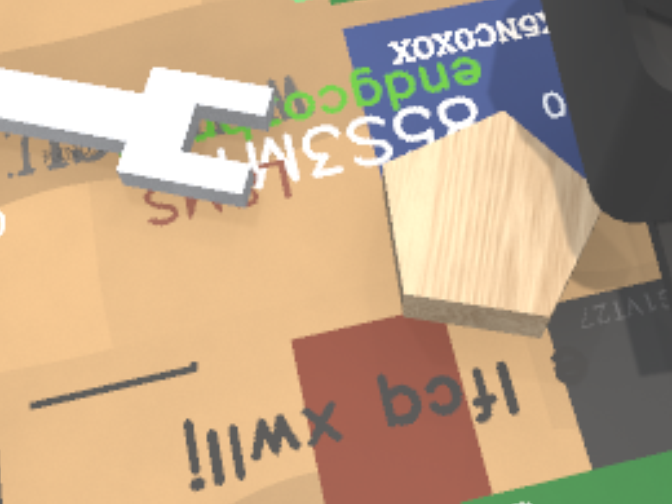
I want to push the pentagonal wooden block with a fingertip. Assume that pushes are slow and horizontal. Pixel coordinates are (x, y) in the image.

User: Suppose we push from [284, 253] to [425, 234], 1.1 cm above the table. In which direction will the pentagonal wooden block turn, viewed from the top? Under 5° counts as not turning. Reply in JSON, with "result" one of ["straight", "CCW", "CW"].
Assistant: {"result": "straight"}
